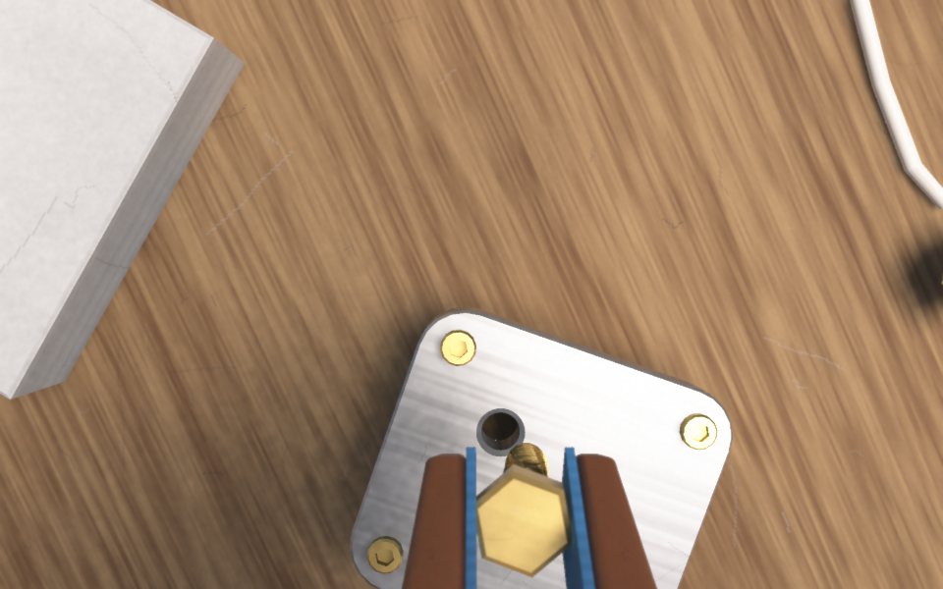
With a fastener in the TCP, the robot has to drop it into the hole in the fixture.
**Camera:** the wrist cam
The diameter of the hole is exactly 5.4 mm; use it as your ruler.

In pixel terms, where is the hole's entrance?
(500, 432)

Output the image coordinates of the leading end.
(526, 463)

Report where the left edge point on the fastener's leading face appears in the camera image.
(505, 463)

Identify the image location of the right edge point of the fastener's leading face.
(547, 463)

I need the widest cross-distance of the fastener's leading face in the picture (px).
41

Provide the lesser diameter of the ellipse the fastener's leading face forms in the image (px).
40

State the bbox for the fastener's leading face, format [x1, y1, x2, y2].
[506, 442, 546, 483]

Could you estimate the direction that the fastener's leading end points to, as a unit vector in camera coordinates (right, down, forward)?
[0.08, 0.02, 1.00]

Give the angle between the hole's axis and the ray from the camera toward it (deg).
13

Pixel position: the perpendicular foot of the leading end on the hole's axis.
(506, 466)

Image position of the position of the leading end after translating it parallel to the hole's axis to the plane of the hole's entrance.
(518, 429)

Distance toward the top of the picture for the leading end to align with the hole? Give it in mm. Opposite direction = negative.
-0.4

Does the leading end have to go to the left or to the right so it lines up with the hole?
left

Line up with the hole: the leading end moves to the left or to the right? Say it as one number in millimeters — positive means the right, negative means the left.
-2.4

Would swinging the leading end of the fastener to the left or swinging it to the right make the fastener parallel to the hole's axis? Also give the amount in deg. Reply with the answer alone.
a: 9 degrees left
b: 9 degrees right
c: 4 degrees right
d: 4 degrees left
d

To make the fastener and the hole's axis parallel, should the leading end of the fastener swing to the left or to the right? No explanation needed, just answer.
left

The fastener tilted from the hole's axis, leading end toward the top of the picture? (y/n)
no

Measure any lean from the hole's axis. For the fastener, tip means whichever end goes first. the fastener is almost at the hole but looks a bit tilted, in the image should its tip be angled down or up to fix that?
its tip should be angled up.
